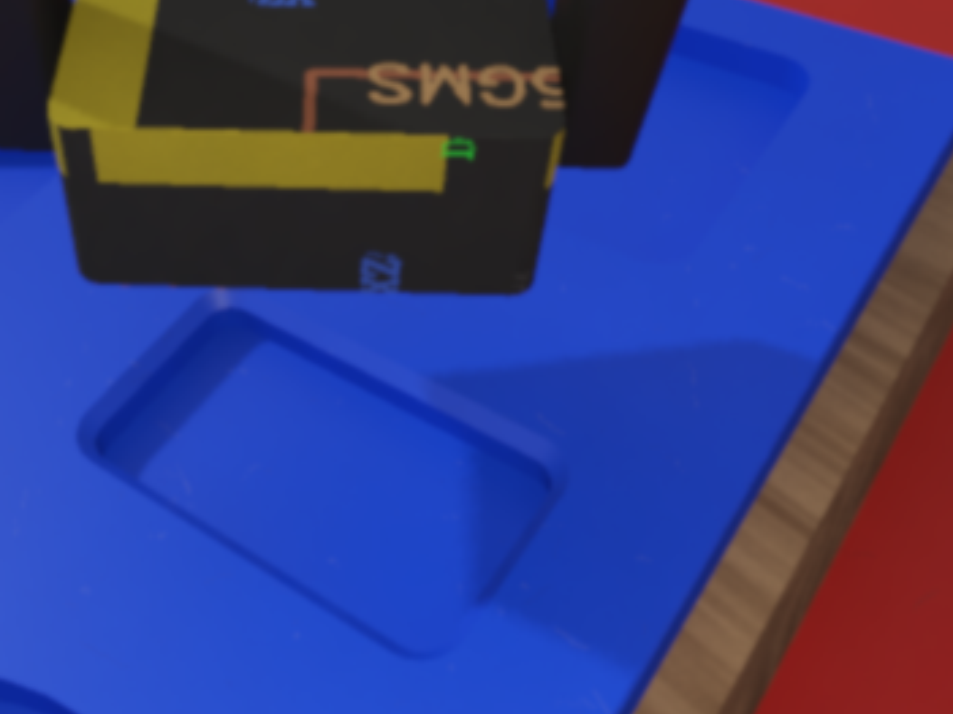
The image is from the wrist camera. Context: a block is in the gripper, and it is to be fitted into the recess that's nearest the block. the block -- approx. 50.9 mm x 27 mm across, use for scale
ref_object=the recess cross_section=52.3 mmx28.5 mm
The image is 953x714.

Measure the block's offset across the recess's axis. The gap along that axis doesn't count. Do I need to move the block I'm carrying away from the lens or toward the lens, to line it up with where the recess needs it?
I need to move it toward the lens.

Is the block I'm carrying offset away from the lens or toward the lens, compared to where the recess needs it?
It's offset away from the lens.

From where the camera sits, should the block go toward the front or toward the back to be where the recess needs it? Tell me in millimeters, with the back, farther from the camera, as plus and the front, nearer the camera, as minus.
-15.8 mm

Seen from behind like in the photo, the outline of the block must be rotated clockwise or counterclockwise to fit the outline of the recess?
clockwise

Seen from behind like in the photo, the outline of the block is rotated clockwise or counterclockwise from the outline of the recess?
counterclockwise

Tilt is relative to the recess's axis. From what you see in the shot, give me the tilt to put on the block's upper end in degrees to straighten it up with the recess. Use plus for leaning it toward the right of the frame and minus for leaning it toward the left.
-6°

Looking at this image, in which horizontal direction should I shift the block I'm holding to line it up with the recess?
To the left.

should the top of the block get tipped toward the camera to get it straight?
no

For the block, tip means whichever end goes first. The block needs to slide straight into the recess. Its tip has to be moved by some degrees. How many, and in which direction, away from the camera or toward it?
3 degrees, toward the camera.

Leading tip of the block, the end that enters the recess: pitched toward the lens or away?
Away
